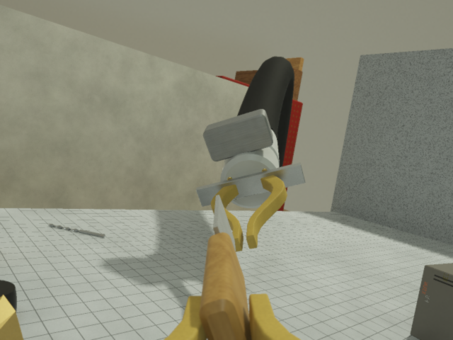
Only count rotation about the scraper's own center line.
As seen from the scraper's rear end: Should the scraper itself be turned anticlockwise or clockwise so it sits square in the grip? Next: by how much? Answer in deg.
17 degrees clockwise
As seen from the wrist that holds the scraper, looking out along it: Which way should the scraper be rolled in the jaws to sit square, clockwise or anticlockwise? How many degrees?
17 degrees clockwise
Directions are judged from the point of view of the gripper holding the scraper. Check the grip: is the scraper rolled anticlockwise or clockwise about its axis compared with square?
anticlockwise
